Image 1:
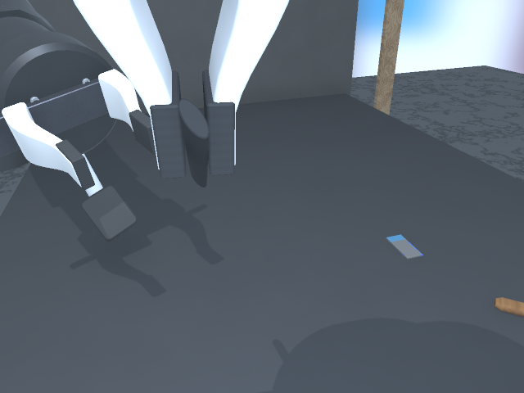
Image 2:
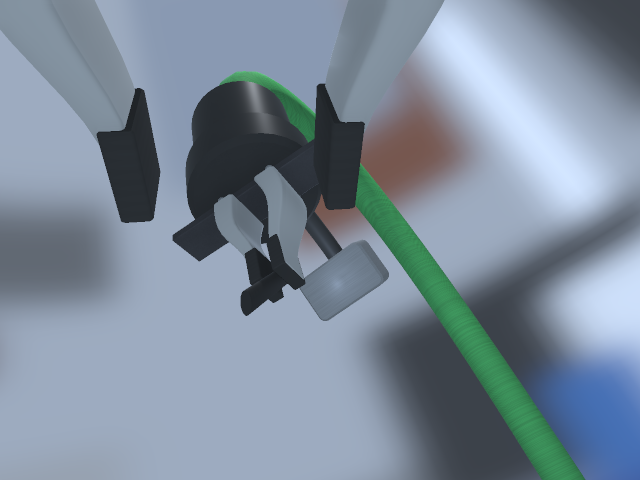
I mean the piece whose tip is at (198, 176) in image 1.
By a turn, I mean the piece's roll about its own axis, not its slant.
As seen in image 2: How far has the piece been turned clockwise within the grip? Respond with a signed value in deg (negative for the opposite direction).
29

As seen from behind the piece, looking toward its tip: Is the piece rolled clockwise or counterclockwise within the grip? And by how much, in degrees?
counterclockwise, 29°

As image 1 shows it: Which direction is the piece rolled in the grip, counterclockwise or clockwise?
counterclockwise

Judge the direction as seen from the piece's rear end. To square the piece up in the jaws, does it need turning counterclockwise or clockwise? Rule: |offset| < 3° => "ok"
clockwise
